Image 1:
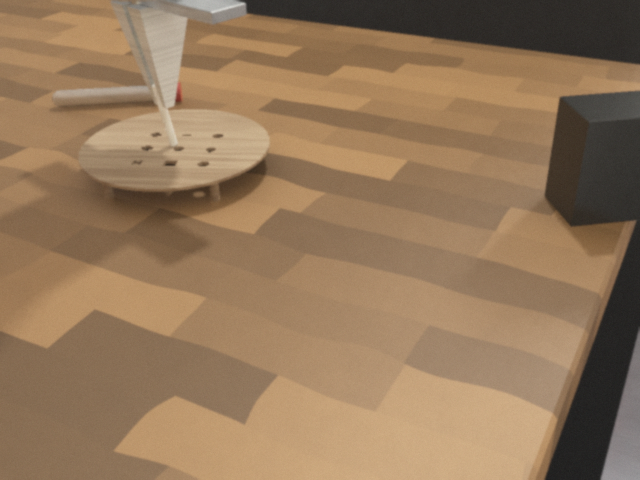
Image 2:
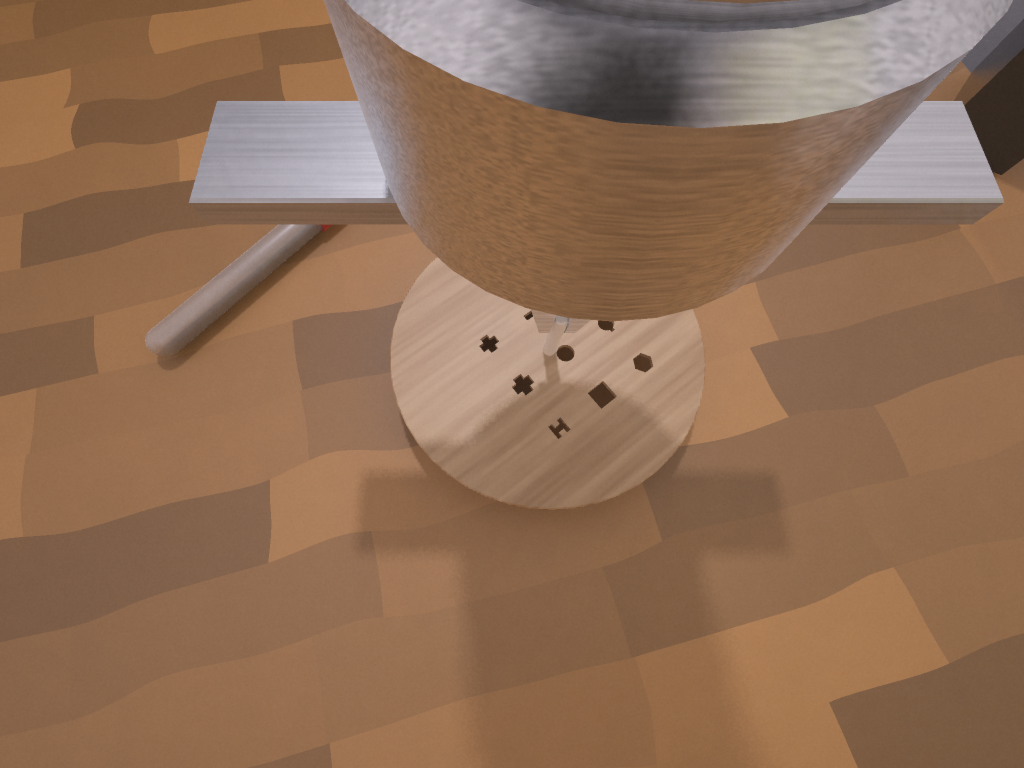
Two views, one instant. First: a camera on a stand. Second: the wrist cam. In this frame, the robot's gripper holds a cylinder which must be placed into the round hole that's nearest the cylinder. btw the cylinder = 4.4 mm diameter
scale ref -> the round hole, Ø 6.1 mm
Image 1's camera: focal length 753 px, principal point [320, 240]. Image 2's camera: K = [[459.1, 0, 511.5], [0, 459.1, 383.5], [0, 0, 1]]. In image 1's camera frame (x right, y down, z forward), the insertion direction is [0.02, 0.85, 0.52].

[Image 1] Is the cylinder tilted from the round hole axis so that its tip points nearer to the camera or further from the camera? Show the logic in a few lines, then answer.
If it were straight, the cylinder would be seen about 66° from end-on
It's seen about 61° from end-on
Its rear end leans 66 - 61 = 5° nearer to the camera, so its tip points further from the camera
So: further
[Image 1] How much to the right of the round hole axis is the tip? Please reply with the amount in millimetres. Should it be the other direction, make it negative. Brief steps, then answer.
Tip at [174, 144], round hole at [178, 148]
Gap along the axis ≈ 0.4 mm
Pushed straight in, it lands at [174, 145]
Its miss has a component of 4.2 px to the left
Scale that way ≈ 1.79 px/mm
Offset = 4.2 / 1.79 = 2.3 mm
So: -2.3
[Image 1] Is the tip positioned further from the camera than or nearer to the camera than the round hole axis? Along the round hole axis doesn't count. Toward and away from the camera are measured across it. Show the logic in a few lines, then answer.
Image 1: tip at [174, 144], round hole at [178, 148]
Image 2: tip at [549, 349], round hole at [565, 353]
Let g be the gap along the axis, d the offset away from image 1's camera, and s the offset to the right in image 1
s ≈ -2.3 mm
In image 1 it looks 2.5 mm out along the axis: 0.91 g + 0.41 d = 2.5
In image 2 it looks -5.6 mm across the axis (right is positive): -0.95 d + 0.3 s = -5.6
Solving: g = 0.4 mm, d = 5.2 mm
So: further
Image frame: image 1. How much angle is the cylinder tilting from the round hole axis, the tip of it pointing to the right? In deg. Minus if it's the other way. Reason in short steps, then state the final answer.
Tip at [174, 144]
20 mm back along its center line: [164, 114]
If it were straight, that would be at [169, 111]
The difference has a component of 5.2 px to the left
At about 1.84 px/mm, that's 5.2 / 1.84 = 2.8 mm
Its rear end leans asin(2.8 / 20) = 8° that way, so its tip points to the right
So: 8
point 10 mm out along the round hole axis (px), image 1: [176, 132]
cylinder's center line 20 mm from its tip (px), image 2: [554, 334]
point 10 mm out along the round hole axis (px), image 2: [569, 341]
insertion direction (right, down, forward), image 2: [0.00, 0.32, 0.95]
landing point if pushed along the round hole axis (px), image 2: [549, 350]
